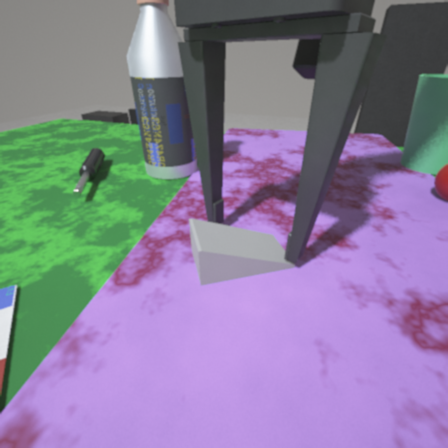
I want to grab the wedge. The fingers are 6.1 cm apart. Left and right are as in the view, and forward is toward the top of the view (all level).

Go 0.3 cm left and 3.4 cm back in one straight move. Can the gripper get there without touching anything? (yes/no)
no
